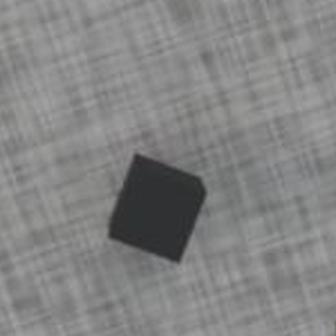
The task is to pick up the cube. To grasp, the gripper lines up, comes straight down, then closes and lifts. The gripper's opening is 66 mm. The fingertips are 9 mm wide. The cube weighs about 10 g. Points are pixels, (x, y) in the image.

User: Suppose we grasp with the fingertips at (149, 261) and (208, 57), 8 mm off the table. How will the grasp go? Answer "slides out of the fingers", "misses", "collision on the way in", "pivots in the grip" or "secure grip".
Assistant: secure grip
